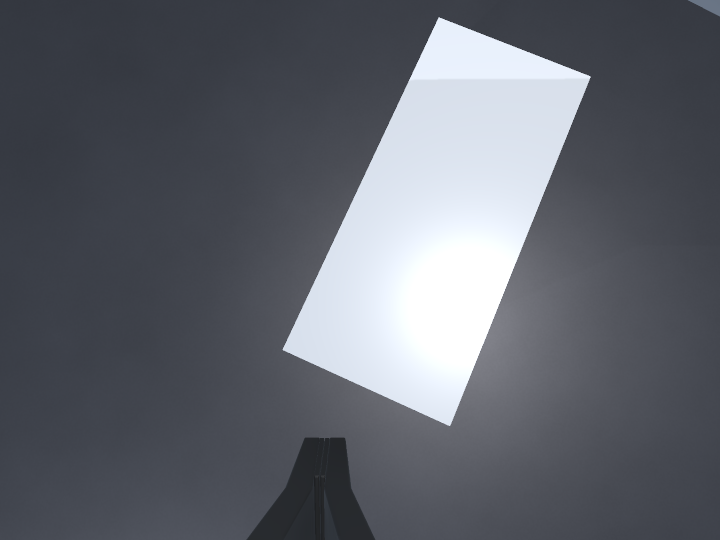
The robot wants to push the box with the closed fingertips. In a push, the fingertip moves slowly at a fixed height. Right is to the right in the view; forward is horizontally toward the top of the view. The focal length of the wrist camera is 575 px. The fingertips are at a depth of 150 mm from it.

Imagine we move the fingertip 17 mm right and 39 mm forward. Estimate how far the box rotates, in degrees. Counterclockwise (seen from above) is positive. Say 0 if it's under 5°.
0
